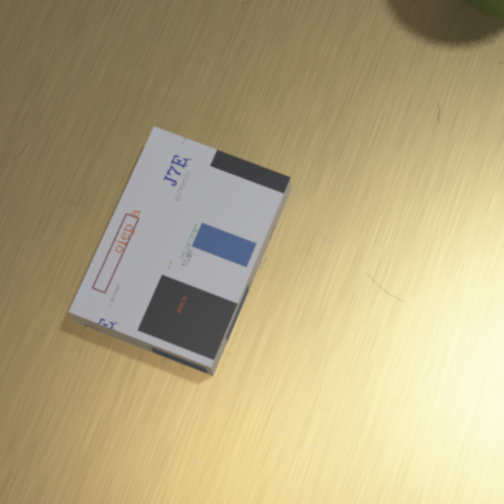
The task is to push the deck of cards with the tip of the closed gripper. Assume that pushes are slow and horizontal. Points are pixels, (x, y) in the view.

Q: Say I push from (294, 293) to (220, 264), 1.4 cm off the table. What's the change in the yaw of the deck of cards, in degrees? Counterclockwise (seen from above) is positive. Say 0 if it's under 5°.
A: 0
